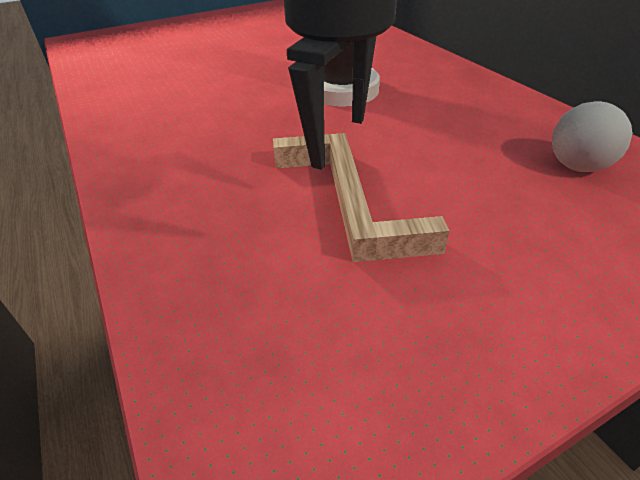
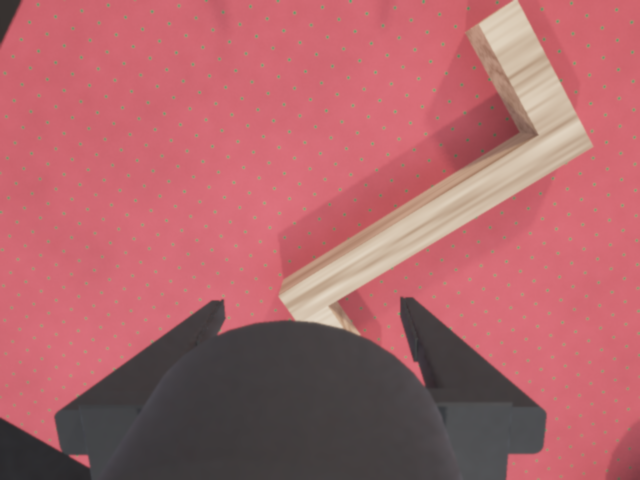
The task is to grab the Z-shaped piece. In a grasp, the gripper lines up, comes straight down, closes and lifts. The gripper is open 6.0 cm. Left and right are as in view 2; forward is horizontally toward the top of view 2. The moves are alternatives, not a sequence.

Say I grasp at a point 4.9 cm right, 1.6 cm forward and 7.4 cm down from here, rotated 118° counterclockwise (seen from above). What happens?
It's held firmly, and lifts cleanly.

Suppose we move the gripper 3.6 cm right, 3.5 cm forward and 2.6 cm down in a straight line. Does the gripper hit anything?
No.

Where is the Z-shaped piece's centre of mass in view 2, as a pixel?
[423, 219]

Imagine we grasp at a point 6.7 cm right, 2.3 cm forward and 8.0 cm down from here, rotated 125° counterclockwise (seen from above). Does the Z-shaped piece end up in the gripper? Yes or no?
Yes

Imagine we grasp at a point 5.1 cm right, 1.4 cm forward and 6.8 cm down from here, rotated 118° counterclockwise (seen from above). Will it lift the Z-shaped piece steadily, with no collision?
Yes.

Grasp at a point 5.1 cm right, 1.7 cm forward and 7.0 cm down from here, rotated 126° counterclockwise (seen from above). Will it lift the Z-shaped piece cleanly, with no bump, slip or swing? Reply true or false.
true
